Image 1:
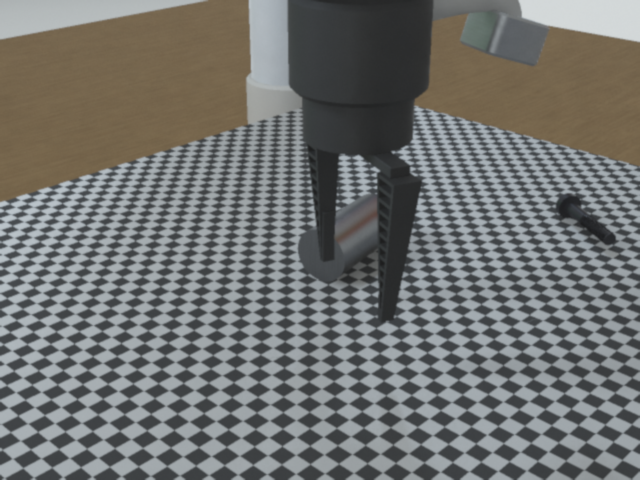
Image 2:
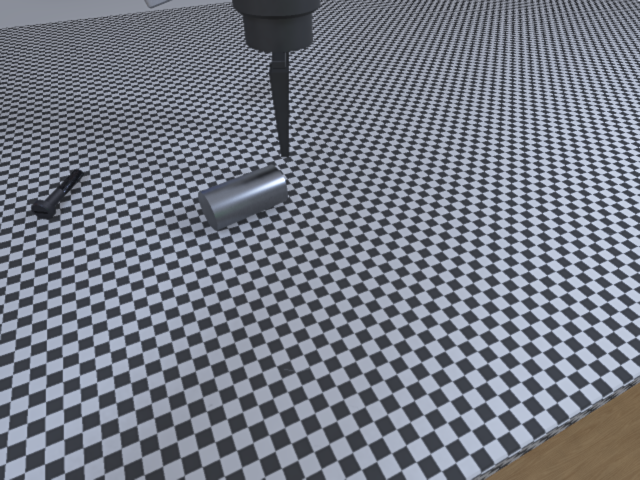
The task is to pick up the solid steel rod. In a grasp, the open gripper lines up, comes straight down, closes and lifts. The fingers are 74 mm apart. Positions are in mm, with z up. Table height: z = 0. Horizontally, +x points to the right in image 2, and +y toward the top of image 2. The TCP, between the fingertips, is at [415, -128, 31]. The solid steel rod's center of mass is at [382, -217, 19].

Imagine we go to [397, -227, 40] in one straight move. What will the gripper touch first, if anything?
The solid steel rod
